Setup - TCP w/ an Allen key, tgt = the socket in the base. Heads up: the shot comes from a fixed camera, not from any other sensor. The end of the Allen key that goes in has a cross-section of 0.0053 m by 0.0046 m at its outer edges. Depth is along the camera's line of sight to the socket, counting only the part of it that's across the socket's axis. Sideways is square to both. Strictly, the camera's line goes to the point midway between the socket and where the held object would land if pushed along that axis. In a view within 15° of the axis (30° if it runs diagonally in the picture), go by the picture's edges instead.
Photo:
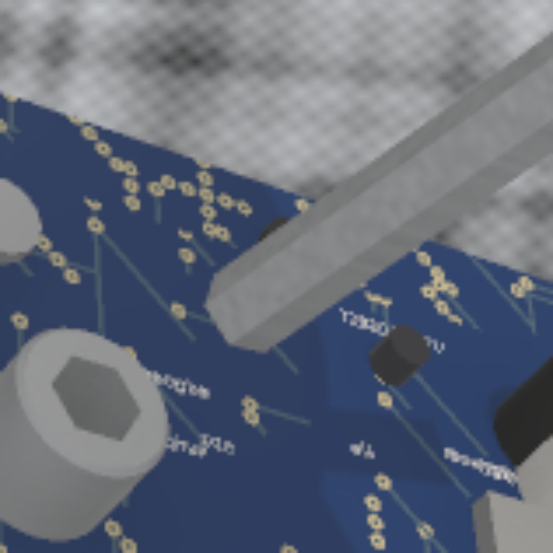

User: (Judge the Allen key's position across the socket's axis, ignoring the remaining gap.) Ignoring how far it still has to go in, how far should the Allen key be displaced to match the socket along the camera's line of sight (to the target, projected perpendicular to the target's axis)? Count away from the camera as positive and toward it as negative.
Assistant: -2.3 mm

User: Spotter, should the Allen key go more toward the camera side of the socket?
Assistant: Yes

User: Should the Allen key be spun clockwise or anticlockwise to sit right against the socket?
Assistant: clockwise

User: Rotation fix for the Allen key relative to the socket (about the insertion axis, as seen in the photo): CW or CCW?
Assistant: CW

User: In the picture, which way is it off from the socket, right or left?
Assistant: right

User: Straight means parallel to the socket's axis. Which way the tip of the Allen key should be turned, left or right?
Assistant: It should be turned to the right.

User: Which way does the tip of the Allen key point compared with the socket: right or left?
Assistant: Left
